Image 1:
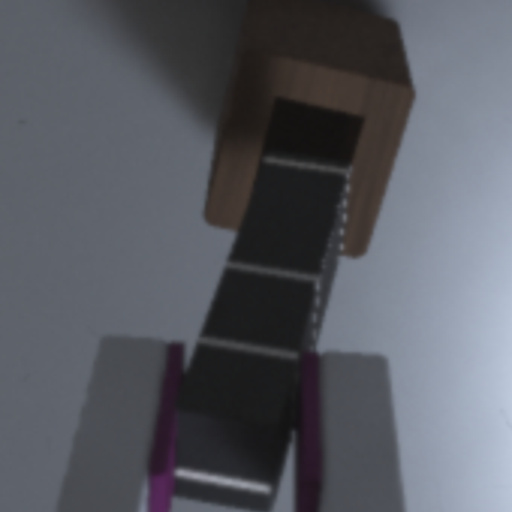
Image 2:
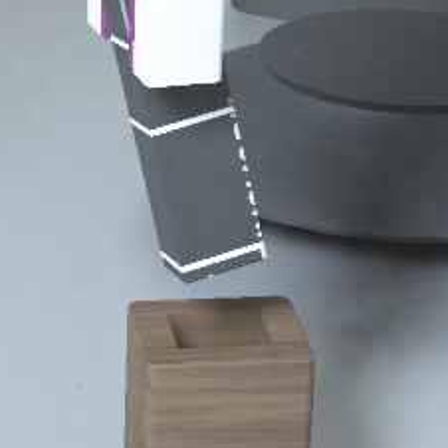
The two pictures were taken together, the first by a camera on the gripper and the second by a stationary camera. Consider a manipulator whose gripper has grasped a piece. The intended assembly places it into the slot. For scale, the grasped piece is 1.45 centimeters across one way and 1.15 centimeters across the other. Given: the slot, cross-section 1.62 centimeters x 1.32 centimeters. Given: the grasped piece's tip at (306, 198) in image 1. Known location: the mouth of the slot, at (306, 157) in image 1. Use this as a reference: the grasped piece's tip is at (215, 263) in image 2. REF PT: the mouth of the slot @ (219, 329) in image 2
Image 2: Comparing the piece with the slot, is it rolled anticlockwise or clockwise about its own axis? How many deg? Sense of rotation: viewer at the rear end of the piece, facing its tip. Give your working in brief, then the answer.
Across its tip, its midline runs from (174, 276) to (255, 251)
Matched to the slot, that would run from (173, 274) to (257, 253)
So it's rolled about 10° anticlockwise
Final answer: anticlockwise, 10 degrees

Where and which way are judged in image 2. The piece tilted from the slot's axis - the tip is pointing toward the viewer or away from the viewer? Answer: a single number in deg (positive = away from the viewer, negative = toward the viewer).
-5

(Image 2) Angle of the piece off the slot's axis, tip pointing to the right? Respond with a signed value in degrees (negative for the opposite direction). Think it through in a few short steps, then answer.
Tip at (215, 263)
30 mm back along its center line: (176, 92)
If it were straight, that would be at (222, 93)
The difference has a component of 45.8 px to the left
At about 6.17 px/mm, that's 45.8 / 6.17 = 7.4 mm
Its rear end leans asin(7.4 / 30) = 14° that way, so its tip points to the right
Final answer: 14

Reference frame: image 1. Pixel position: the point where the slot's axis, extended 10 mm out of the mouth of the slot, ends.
(306, 184)

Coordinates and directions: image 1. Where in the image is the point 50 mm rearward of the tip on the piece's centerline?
(226, 452)

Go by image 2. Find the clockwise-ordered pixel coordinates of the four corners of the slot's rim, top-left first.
(166, 314), (260, 310), (274, 344), (177, 348)

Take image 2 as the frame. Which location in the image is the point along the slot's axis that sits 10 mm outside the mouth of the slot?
(222, 274)

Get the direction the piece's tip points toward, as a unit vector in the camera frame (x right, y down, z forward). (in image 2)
[0.21, 0.94, 0.26]

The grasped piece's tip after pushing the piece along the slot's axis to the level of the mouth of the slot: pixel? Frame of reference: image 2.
(212, 330)

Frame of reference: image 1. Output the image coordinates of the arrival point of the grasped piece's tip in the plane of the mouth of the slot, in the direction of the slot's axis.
(305, 165)

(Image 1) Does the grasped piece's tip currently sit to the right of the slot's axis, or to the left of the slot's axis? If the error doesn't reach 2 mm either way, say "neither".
neither
